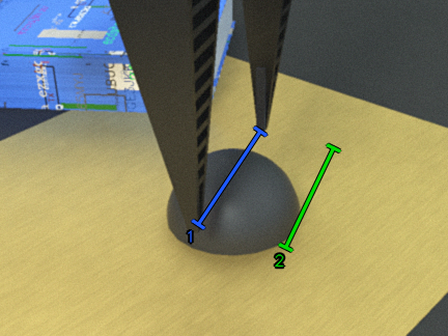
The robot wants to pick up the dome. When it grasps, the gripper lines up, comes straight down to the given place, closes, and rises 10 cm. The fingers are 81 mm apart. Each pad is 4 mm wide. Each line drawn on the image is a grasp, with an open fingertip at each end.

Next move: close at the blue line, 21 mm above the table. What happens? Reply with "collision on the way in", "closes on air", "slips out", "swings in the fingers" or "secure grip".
slips out
